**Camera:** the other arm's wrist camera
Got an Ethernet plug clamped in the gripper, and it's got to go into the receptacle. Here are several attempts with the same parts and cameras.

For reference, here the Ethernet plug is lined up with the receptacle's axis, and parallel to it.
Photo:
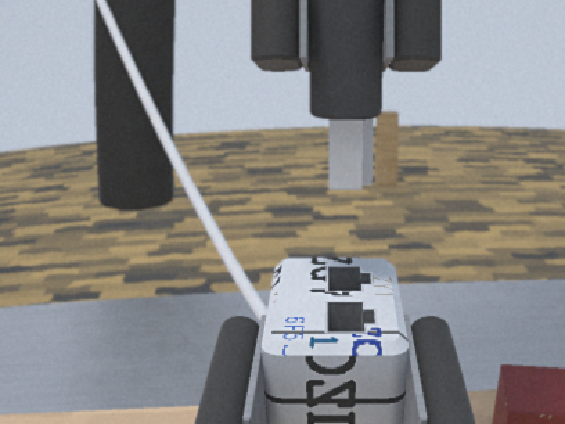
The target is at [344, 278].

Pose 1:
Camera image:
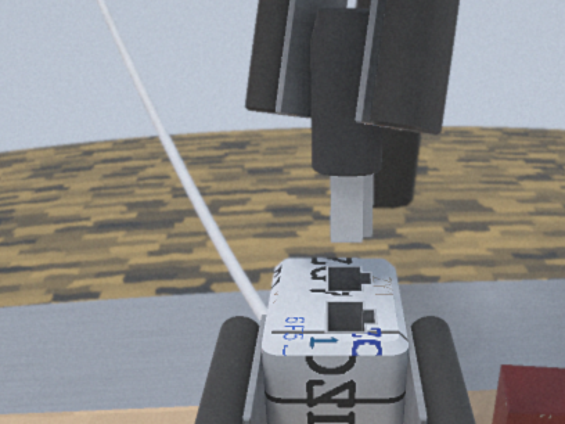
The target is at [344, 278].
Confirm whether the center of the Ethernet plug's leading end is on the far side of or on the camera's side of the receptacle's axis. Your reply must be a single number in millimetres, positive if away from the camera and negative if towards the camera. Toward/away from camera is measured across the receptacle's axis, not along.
0.0

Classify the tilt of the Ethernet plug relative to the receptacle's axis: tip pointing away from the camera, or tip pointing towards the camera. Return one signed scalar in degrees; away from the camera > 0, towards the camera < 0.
0

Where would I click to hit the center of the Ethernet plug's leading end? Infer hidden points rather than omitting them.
[346, 232]

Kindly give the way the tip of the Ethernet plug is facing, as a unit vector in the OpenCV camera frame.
[0.00, 0.84, 0.54]

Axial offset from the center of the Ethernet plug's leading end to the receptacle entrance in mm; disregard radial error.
11.1 mm

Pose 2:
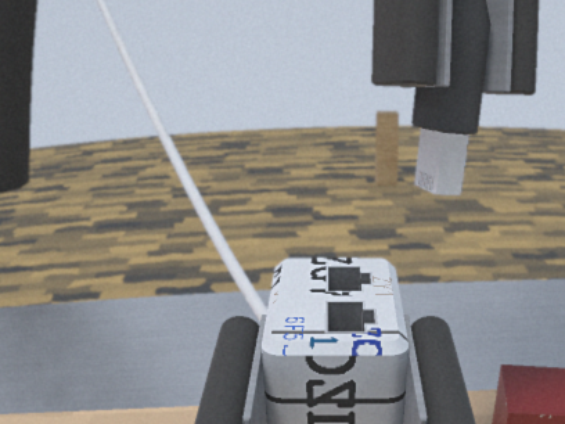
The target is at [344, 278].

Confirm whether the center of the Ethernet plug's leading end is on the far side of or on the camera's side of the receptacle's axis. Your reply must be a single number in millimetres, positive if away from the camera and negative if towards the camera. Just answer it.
+22.2

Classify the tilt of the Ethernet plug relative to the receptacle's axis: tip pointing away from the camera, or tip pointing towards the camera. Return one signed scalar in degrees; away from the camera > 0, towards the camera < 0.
-9

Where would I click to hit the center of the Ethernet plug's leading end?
[436, 190]

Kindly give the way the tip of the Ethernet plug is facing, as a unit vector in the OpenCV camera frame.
[-0.08, 0.91, 0.41]

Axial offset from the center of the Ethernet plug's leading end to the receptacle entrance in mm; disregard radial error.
14.1 mm

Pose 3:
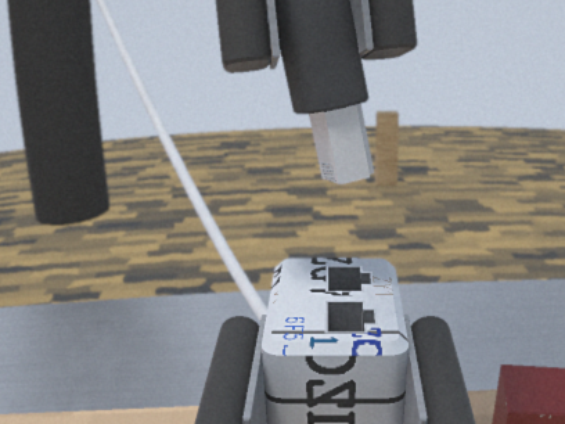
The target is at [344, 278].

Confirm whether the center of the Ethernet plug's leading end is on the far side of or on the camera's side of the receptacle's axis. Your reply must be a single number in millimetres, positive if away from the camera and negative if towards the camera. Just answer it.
-2.3

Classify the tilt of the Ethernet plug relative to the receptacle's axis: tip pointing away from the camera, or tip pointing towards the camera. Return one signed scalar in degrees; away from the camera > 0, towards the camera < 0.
-8

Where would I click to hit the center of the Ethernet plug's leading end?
[345, 178]

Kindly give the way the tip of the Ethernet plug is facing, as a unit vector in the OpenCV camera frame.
[0.19, 0.89, 0.41]

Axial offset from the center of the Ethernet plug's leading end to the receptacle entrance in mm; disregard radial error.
24.1 mm

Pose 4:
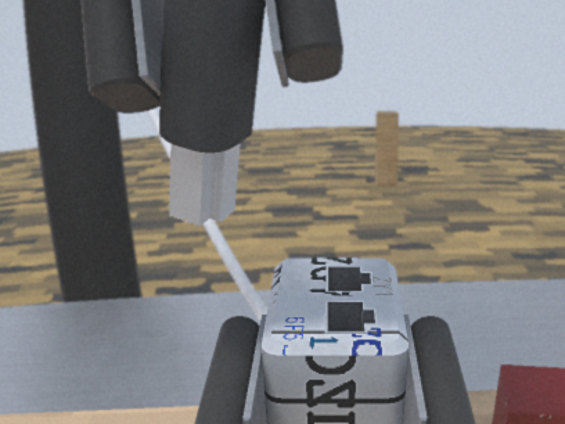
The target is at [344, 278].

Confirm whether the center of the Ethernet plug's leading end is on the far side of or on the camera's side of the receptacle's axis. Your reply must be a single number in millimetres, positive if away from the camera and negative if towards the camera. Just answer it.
-18.5

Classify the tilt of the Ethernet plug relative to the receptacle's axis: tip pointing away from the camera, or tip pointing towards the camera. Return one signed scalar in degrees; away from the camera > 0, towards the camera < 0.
+10

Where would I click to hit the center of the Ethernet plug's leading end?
[202, 208]

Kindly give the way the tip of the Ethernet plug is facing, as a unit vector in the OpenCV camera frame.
[-0.14, 0.74, 0.66]

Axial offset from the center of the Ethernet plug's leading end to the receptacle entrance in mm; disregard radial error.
24.6 mm
